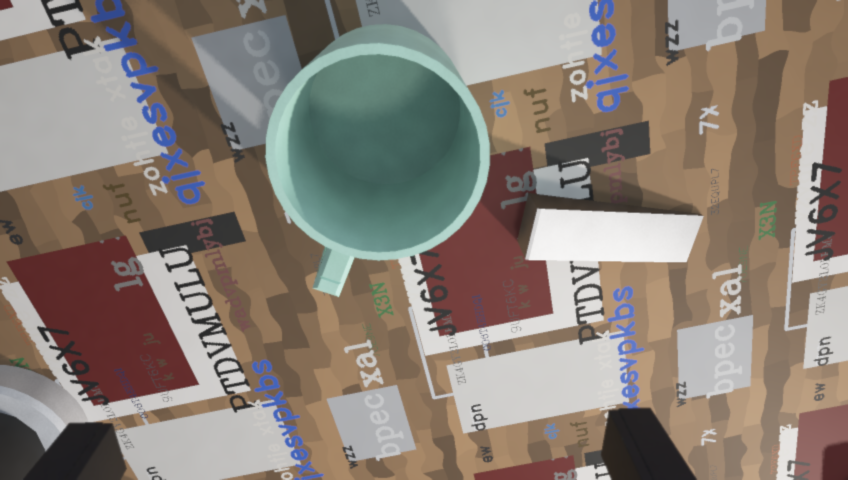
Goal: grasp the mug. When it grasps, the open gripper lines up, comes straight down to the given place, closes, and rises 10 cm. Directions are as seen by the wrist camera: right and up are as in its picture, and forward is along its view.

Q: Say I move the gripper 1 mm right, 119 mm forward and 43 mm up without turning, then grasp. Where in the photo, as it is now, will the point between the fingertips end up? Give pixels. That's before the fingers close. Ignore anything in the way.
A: (395, 240)

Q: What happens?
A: It's held firmly, and lifts cleanly.

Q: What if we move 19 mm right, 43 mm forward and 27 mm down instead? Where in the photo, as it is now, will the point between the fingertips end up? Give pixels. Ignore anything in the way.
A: (445, 479)

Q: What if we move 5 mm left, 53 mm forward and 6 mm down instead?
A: (365, 397)

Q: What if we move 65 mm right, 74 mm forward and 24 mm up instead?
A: (573, 296)

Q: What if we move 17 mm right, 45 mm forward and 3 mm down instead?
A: (437, 393)
